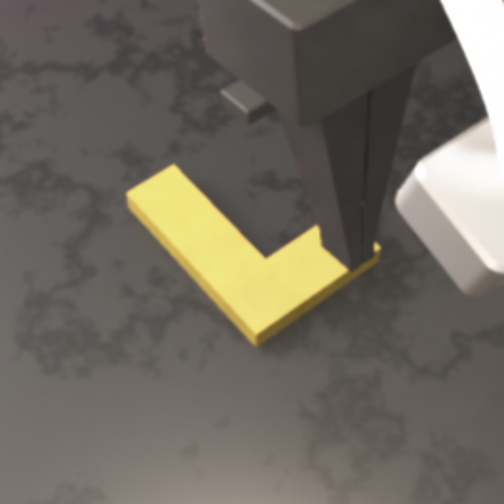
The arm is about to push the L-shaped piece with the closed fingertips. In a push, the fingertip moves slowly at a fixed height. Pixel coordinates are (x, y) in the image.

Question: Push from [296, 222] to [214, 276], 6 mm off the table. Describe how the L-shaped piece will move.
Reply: It slides along with almost no turn.
